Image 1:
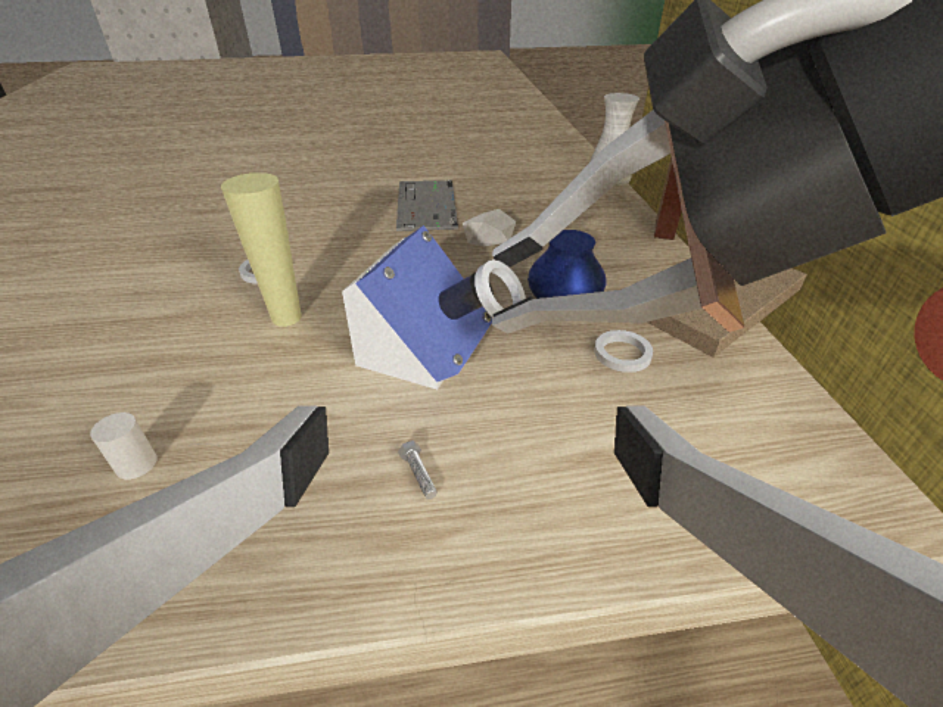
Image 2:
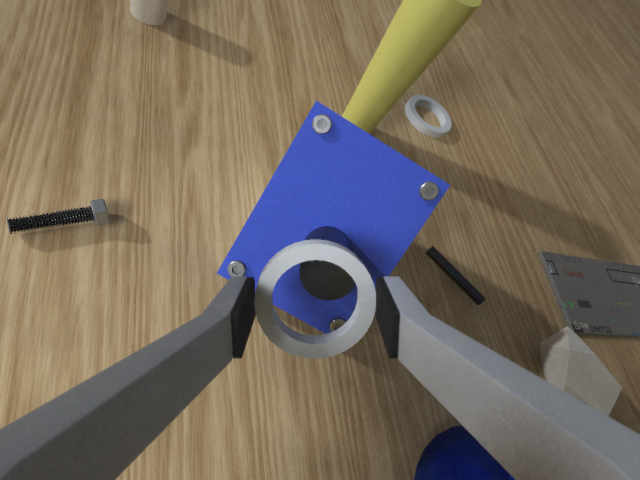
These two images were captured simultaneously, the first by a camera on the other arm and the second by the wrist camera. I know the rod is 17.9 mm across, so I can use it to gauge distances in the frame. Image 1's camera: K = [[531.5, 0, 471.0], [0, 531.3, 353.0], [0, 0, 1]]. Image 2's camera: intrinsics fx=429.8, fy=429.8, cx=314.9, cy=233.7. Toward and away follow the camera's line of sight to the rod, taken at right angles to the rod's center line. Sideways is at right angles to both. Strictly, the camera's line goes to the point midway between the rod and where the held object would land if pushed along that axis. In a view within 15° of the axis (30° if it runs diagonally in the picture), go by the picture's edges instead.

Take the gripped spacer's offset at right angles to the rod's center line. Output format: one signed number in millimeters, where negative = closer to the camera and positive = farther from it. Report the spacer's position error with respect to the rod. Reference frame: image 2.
5
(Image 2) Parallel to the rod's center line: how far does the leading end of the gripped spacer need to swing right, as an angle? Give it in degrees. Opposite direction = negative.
2.0
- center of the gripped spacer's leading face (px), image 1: (497, 294)
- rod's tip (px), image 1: (481, 288)
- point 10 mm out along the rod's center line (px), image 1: (495, 280)
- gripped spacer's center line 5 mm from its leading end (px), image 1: (504, 290)
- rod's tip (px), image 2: (329, 272)
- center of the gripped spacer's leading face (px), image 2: (315, 295)
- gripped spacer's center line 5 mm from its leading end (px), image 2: (315, 302)
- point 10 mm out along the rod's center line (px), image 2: (330, 284)
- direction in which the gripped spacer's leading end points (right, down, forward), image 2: [-0.03, -0.22, 0.98]
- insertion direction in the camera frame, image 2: [0.00, -0.23, 0.97]
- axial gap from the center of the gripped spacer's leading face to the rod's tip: 7 mm
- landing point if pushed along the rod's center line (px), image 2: (315, 287)
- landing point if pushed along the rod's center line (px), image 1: (488, 298)
